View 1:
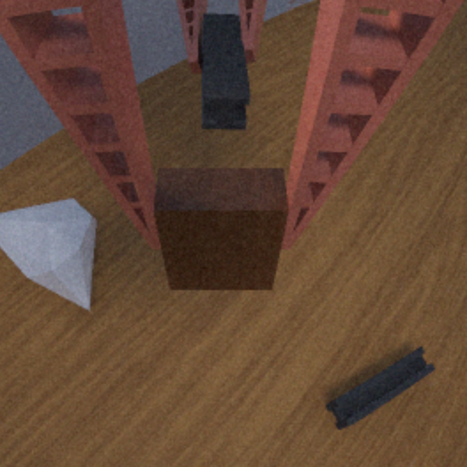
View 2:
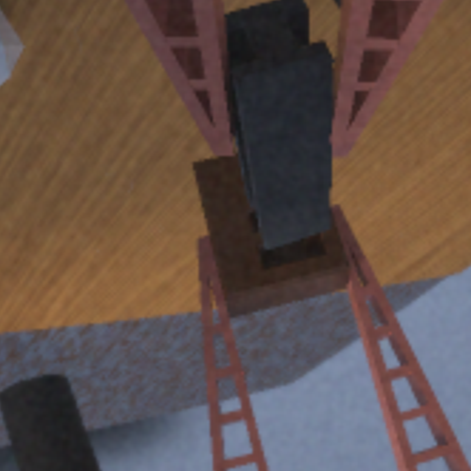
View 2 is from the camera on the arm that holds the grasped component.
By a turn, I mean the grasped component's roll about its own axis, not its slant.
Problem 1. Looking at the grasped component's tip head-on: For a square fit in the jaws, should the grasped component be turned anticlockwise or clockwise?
anticlockwise

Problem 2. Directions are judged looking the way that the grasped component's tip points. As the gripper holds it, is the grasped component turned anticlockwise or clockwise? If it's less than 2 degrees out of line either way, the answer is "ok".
anticlockwise

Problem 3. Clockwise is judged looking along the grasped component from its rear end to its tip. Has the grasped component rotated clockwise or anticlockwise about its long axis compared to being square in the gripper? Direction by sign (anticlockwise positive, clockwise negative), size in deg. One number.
+19
